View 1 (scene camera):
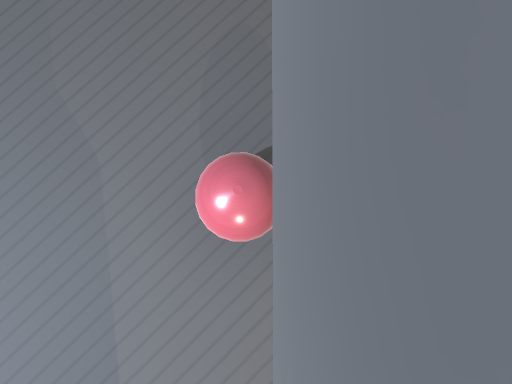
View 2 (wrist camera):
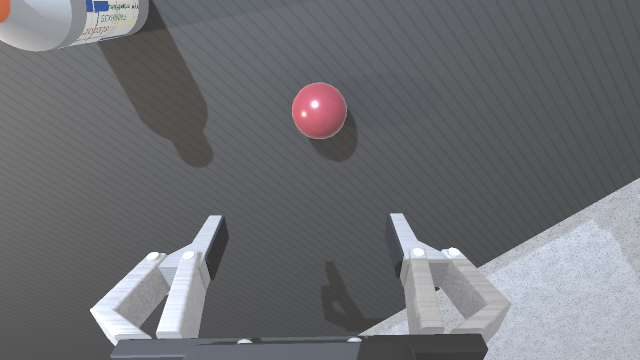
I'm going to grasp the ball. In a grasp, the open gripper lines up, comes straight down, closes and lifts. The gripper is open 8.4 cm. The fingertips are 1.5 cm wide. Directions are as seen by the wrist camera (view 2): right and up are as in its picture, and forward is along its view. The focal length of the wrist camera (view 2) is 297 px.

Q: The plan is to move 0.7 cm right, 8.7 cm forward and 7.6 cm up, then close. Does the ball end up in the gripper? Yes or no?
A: Yes

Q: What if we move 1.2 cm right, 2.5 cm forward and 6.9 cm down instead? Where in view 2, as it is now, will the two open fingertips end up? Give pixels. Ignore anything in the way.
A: [259, 332] and [396, 330]

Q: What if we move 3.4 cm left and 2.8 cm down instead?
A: [162, 279] and [321, 277]
